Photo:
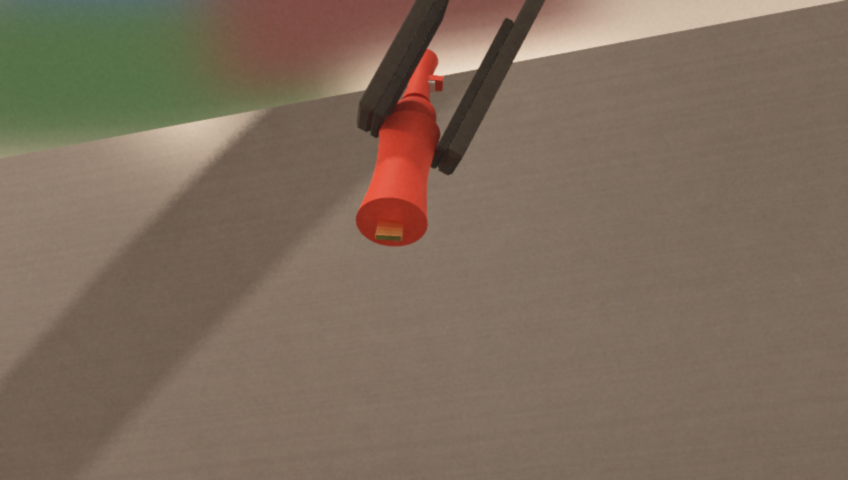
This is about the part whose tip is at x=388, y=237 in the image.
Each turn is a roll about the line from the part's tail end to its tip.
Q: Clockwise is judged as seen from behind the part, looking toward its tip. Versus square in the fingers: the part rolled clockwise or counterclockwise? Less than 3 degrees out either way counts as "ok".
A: Clockwise
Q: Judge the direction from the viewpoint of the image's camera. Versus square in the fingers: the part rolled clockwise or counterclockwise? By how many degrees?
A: Counterclockwise, 23 degrees
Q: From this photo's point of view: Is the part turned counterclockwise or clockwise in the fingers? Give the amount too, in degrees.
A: Counterclockwise, 23 degrees
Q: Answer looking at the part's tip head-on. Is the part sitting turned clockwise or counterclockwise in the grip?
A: Counterclockwise
